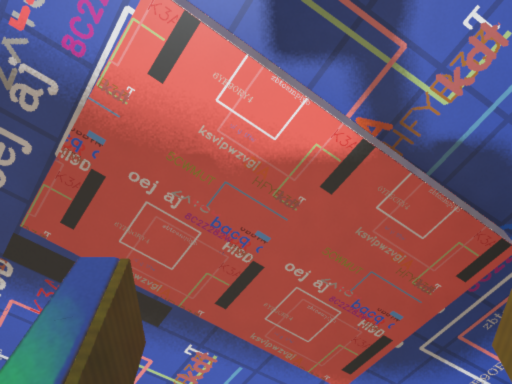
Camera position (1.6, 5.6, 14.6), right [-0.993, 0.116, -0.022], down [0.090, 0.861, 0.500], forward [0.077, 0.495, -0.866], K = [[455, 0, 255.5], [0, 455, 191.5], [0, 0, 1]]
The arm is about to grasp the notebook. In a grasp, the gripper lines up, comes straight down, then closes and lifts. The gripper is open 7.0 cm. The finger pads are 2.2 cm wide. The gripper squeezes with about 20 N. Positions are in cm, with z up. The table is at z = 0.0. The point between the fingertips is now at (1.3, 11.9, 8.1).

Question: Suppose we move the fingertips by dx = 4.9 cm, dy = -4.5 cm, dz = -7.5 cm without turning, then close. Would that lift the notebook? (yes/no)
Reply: no
